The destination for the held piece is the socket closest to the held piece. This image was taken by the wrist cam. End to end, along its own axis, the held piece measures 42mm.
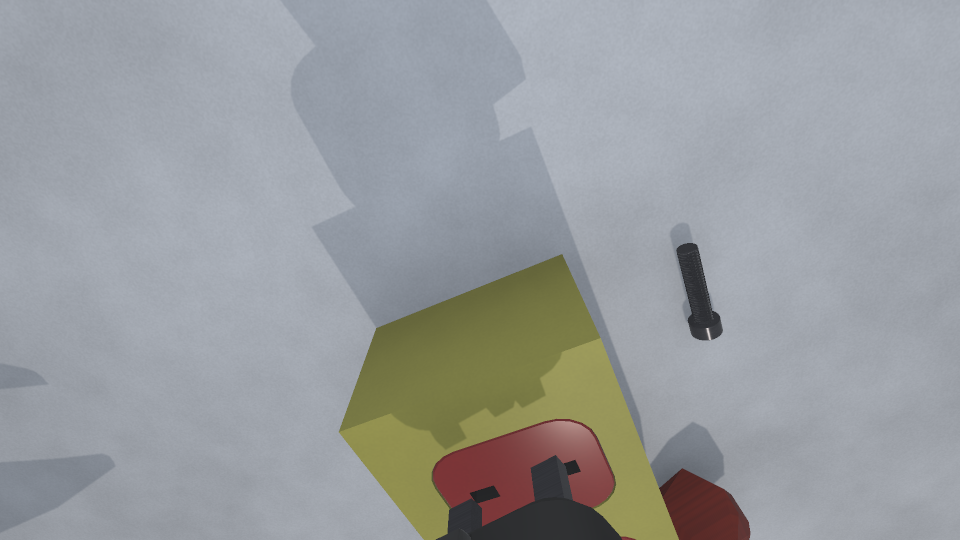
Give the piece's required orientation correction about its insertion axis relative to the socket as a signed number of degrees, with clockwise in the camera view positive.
12°

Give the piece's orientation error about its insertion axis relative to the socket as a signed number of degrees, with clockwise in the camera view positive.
-12°

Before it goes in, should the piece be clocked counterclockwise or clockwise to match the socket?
clockwise

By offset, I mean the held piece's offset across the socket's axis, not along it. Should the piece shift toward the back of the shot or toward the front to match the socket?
Toward the back

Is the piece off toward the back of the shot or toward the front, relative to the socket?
Toward the front

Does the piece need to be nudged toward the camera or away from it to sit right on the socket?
Away from it

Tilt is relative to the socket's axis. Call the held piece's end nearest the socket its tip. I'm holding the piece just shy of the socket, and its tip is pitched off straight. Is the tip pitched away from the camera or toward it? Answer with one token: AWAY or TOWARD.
AWAY

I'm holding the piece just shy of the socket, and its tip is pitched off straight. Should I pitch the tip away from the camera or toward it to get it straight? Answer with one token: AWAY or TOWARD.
TOWARD

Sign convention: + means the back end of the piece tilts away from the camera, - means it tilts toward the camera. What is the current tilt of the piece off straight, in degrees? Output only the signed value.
-2

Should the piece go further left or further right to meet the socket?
right

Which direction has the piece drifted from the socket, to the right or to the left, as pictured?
It has drifted to the left.

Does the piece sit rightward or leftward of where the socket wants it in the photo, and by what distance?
Leftward, 4.5 mm
